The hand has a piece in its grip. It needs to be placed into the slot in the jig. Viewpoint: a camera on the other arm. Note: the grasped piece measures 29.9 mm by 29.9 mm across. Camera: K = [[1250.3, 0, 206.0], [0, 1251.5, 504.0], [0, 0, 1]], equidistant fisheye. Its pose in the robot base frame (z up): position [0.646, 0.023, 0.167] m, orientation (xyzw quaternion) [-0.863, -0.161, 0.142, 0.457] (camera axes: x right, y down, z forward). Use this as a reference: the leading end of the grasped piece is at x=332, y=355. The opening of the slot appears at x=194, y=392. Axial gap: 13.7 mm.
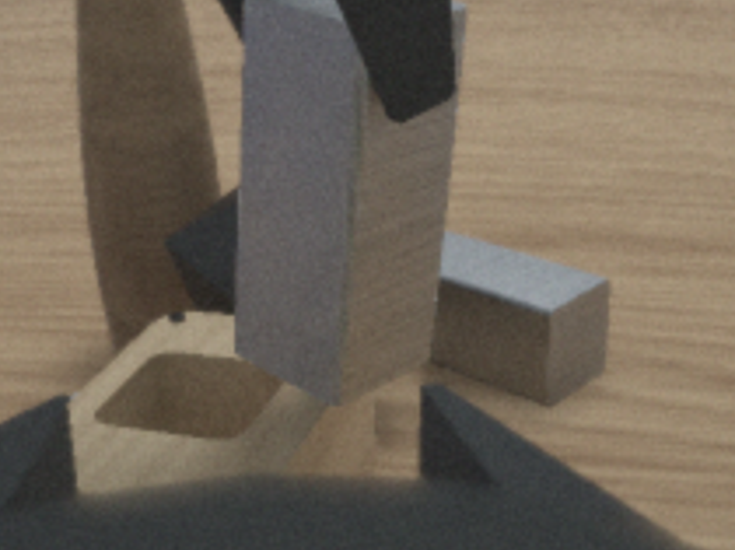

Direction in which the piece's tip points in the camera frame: [-0.02, 0.80, 0.59]
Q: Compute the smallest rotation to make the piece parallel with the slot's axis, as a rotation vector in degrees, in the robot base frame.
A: [0, -7, 0]
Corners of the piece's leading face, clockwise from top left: x=228, y=351, x=327, y=307, x=434, y=360, x=336, y=410
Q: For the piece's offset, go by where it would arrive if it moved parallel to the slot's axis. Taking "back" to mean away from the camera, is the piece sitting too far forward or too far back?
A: too far forward
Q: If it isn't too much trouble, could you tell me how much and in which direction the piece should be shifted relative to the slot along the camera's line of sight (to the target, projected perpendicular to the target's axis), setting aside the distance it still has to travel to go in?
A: 15 mm away from the camera
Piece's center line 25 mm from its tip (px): x=340, y=243
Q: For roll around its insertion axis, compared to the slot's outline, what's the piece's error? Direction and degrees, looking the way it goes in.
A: Clockwise 23°
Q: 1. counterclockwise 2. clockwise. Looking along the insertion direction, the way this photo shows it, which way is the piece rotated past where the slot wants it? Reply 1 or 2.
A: 2
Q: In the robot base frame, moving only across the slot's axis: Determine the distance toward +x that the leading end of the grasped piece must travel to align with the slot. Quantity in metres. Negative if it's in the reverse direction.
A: -0.033
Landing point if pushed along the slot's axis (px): x=335, y=414
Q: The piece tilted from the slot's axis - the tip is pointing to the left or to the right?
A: Left
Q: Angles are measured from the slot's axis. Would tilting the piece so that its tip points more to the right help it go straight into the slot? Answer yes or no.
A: yes
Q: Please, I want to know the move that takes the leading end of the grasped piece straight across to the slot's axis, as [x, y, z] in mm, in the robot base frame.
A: [-33.2, 1.4, 0.0]
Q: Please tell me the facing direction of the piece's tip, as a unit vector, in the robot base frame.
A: [-0.13, 0.01, -0.99]
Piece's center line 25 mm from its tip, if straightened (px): x=325, y=241
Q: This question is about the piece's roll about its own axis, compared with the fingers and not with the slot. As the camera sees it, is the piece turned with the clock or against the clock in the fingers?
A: against
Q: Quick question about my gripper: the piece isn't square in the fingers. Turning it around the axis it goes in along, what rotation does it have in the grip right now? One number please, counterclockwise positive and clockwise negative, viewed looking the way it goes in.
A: 14°
